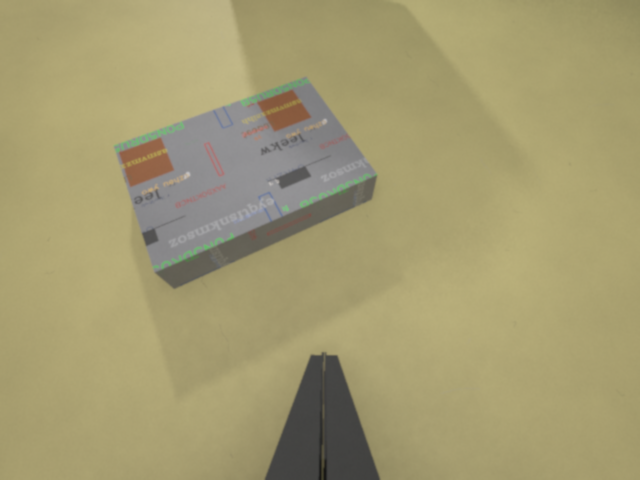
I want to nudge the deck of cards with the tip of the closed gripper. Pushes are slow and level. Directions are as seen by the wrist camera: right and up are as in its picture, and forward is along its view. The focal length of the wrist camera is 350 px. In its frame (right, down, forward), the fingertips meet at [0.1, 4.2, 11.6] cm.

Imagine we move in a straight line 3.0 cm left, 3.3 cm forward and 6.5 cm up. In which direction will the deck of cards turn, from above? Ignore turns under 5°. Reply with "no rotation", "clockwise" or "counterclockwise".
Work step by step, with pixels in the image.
The push goes from [323, 367] to [253, 186].
In the image, it goes mostly up.
The center of mass is at [246, 173].
The push's line passes through the center of mass.
Pushing up, through the center of mass, slides it with almost no turn.
Answer: no rotation
